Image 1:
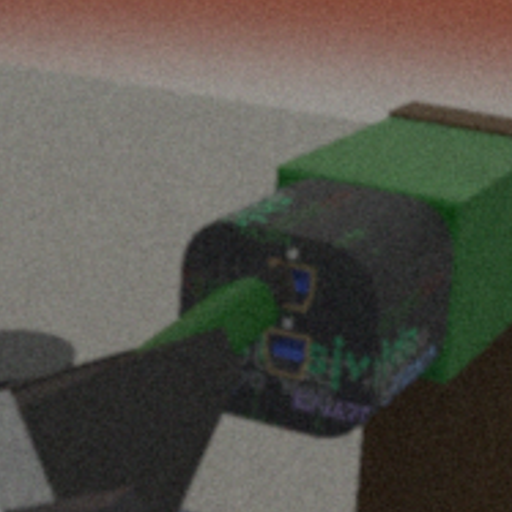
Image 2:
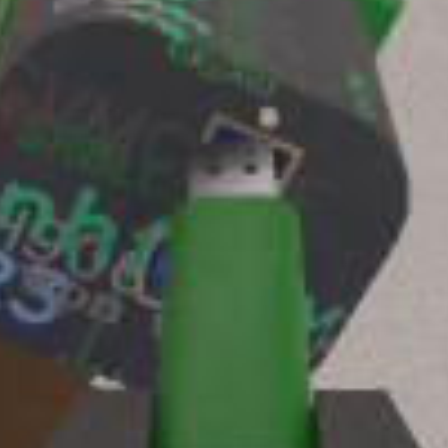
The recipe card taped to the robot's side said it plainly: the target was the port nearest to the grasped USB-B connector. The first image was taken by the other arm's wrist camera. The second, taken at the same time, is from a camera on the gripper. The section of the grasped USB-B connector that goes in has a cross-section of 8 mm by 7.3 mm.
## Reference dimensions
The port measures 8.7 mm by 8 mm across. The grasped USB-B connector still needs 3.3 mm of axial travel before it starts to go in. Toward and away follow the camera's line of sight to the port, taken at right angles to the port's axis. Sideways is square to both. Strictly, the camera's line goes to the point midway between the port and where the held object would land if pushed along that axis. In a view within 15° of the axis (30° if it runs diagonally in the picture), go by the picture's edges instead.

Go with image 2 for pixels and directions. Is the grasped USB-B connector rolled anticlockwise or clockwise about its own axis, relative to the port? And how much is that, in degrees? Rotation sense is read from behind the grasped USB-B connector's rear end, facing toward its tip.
Anticlockwise, 29 degrees
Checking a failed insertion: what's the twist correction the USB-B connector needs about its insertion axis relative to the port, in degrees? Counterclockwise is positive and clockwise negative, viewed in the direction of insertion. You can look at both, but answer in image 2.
-29°
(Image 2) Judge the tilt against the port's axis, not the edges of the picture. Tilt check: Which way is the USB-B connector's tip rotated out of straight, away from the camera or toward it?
The tip is rotated 4° toward the camera.
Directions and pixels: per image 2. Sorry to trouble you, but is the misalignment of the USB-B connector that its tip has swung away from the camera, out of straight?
No
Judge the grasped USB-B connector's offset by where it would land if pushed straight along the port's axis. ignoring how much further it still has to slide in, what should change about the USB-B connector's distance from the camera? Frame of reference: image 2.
make it farther
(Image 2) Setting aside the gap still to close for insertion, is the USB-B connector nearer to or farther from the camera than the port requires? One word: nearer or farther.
nearer
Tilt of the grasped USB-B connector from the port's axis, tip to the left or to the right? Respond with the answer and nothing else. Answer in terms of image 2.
Right
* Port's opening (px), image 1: (290, 285)
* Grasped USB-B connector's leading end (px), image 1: (278, 283)
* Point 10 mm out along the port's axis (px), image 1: (267, 300)
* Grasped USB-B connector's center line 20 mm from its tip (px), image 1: (227, 321)
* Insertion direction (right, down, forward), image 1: [0.37, -0.16, 0.92]
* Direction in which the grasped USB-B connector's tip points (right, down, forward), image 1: [0.37, -0.24, 0.90]
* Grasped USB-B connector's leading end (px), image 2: (235, 170)
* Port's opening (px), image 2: (240, 169)
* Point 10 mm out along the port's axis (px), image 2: (243, 217)
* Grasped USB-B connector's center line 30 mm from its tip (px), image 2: (234, 361)
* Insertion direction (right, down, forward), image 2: [-0.06, -0.58, 0.81]
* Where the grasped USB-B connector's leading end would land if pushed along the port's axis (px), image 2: (234, 155)
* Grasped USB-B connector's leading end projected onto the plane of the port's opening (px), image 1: (285, 278)
